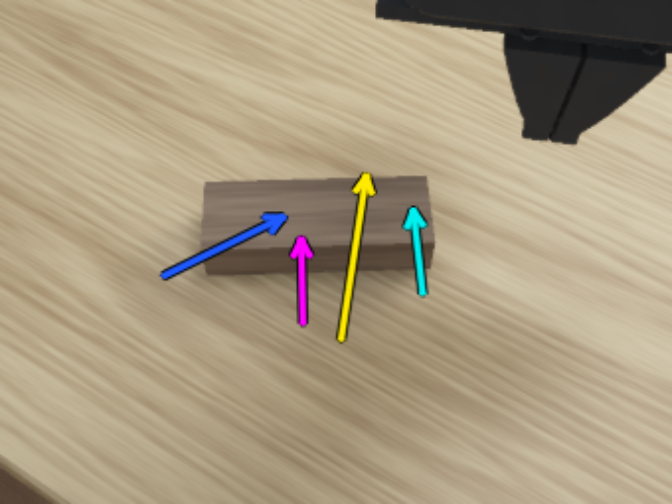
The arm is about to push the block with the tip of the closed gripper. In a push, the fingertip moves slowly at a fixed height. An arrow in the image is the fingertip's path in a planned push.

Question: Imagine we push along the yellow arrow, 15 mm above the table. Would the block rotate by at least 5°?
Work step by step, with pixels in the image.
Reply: The push goes from (341, 339) to (366, 176).
In the image, it goes mostly up.
The center of mass is at (317, 225). Projected to the push's height, it's at (317, 218).
The push's line passes right of the center of mass.
Pushing up, right of the center of mass, turns it counterclockwise.
Answer: Yes.
